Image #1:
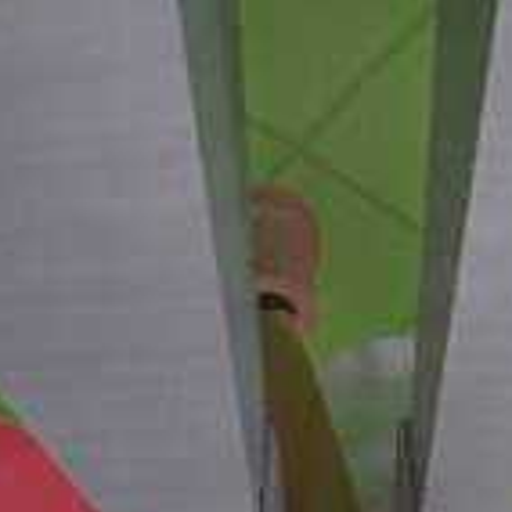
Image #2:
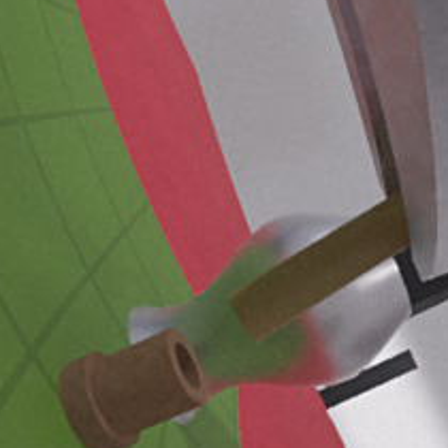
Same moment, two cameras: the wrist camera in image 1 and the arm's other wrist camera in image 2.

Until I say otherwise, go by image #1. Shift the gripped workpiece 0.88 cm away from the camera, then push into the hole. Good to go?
Not yet. Swing the gripped workpiece's back end 10° left, pivoting on its tip. Then make that move, and guide it straight in.
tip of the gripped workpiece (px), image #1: [265, 336]
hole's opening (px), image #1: [266, 316]
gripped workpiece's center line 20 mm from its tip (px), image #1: [296, 434]
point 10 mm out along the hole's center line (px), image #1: [268, 356]
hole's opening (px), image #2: [187, 366]
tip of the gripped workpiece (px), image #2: [241, 319]
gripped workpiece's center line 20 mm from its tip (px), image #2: [336, 260]
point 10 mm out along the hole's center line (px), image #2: [232, 346]
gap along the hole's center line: 1.55 cm
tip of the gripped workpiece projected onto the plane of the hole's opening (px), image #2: [167, 352]
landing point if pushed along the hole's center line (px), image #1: [262, 273]
